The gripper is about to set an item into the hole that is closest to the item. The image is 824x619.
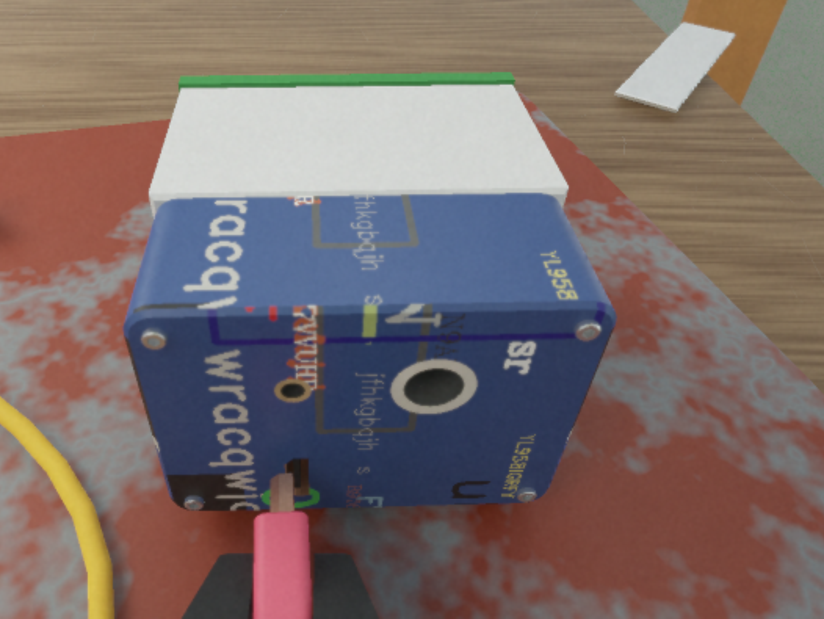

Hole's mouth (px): [297, 477]
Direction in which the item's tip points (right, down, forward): [-0.06, -0.69, 0.72]
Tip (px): [282, 489]
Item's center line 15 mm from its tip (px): [283, 565]
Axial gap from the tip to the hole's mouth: 3.6 mm
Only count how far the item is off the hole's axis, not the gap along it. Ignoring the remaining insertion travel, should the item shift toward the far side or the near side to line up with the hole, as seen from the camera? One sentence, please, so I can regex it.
It should shift toward the far side.
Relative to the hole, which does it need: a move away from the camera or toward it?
away
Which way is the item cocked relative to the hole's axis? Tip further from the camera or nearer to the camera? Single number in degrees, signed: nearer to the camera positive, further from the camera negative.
4.0
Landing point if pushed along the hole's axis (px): [282, 473]
